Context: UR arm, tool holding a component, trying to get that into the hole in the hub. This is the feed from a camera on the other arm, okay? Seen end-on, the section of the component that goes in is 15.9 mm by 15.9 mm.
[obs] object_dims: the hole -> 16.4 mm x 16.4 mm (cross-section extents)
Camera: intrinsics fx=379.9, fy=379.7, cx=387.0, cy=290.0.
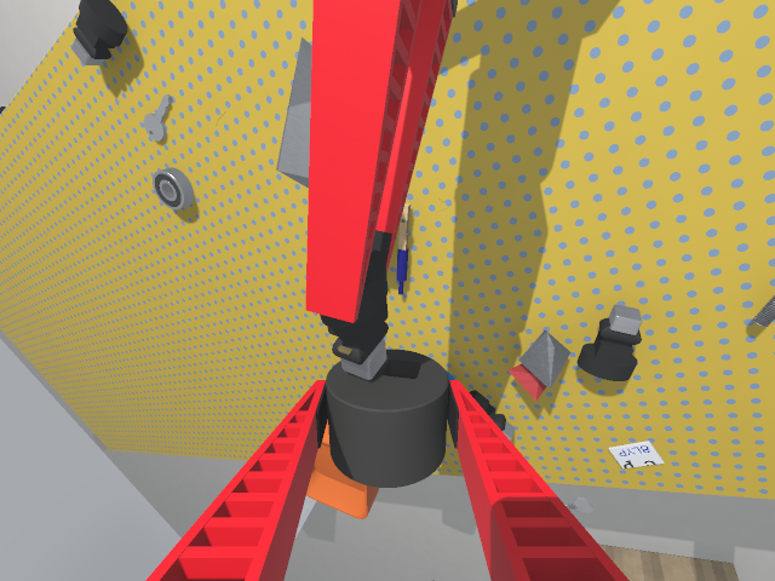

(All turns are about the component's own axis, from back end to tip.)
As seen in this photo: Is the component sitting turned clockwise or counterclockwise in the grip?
clockwise
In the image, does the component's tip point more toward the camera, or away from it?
away
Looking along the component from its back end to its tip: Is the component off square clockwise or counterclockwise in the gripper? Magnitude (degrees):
19° clockwise
